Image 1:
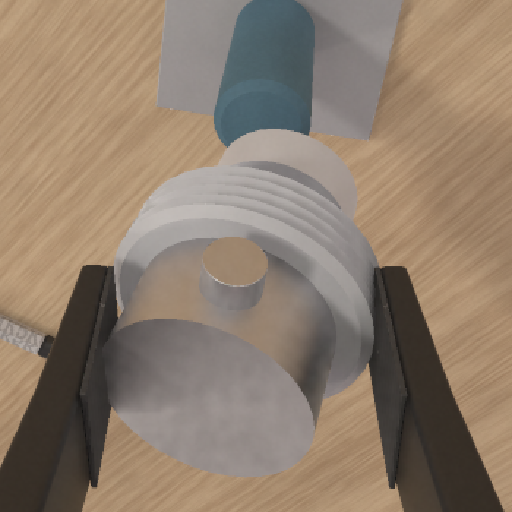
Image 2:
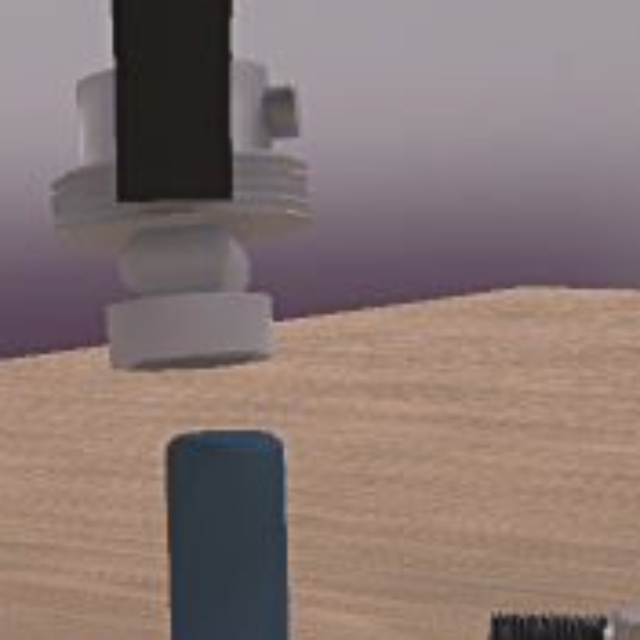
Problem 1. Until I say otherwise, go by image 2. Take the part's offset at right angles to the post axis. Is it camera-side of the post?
Yes.
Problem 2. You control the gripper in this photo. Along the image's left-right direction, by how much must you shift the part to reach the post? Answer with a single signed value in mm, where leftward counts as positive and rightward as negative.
-5.1 mm
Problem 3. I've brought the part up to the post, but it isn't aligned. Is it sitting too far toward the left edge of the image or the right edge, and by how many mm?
The left edge, 5.1 mm
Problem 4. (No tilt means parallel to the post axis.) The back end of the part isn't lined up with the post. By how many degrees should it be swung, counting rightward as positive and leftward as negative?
+2°
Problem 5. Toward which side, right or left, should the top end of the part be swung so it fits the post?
right
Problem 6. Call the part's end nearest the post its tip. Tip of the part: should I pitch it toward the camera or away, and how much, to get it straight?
Away, 11°
